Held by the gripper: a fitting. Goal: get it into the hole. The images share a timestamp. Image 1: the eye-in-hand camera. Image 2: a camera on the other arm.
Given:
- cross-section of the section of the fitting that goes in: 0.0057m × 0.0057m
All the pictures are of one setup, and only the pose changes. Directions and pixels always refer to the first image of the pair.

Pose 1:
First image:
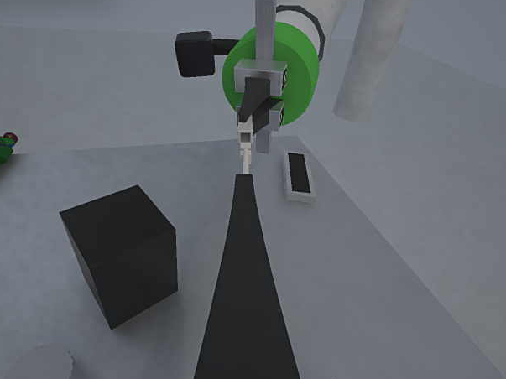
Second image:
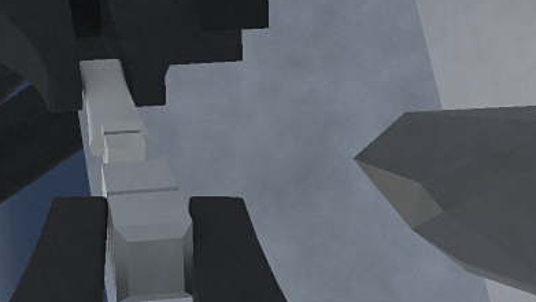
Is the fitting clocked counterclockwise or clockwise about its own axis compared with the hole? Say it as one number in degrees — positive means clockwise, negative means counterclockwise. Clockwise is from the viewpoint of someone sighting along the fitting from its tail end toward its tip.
0
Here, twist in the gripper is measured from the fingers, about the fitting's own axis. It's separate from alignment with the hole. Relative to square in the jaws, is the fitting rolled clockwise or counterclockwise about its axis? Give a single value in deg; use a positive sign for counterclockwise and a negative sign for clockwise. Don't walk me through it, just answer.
0
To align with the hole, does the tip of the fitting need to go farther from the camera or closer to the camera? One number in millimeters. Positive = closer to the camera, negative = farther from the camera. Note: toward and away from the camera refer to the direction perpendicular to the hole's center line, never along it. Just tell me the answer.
0

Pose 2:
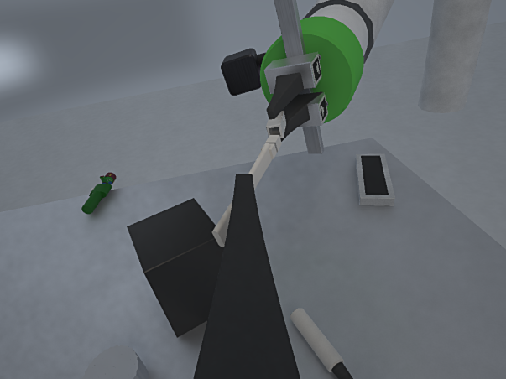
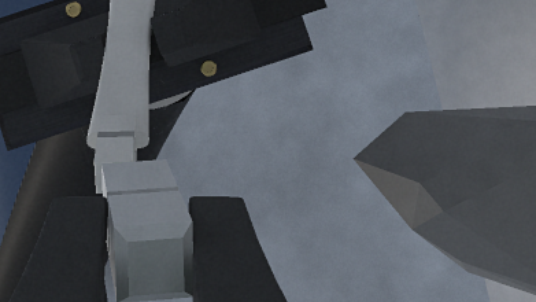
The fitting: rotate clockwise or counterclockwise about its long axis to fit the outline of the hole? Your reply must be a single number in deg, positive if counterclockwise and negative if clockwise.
1
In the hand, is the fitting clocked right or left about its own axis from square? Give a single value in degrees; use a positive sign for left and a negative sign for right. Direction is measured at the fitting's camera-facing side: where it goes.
15
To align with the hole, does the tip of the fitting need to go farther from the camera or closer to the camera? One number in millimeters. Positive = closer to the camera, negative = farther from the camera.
-3

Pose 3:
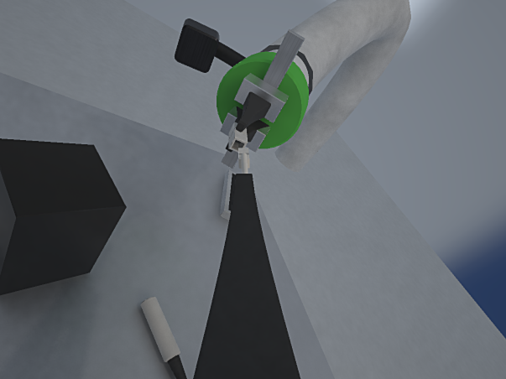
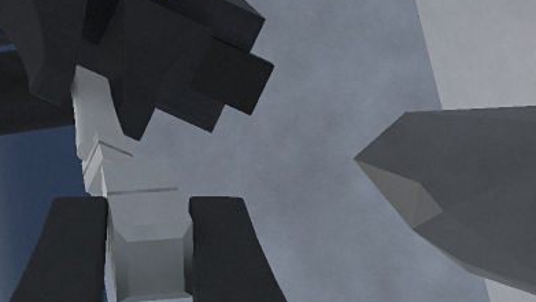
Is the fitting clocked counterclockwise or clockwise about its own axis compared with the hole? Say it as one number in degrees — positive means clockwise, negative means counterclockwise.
-27
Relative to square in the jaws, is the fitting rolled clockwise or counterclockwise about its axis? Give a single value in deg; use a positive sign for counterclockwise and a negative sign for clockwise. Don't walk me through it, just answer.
0
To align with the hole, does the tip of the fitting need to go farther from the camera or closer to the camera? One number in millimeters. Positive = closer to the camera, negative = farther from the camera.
-1

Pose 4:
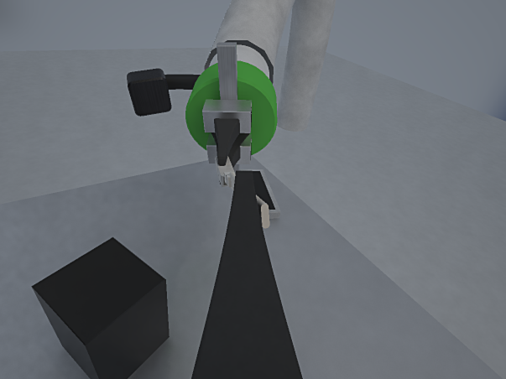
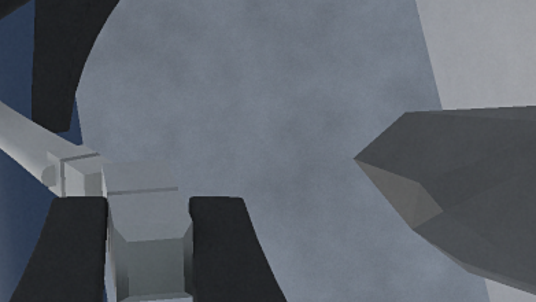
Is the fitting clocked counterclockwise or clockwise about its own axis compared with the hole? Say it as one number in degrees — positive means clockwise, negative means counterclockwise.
0
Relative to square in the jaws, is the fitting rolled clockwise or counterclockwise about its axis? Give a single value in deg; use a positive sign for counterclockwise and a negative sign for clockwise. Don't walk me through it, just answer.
0
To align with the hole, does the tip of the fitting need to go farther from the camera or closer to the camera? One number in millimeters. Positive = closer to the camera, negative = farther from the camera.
-4

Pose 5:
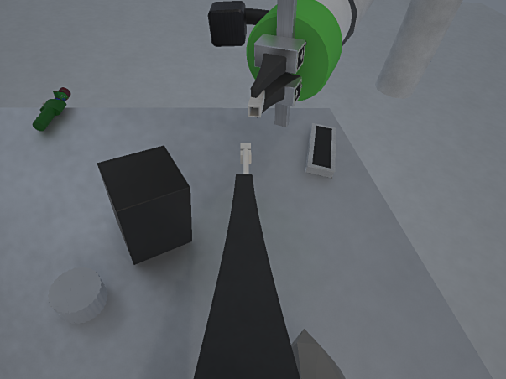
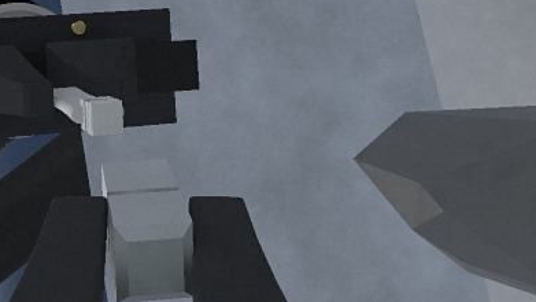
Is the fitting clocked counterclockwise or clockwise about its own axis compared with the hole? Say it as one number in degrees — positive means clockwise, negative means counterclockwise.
0
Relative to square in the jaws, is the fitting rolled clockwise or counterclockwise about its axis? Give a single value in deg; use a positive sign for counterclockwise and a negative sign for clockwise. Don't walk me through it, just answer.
0
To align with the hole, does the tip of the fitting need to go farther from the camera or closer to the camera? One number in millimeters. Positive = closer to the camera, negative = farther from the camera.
-1
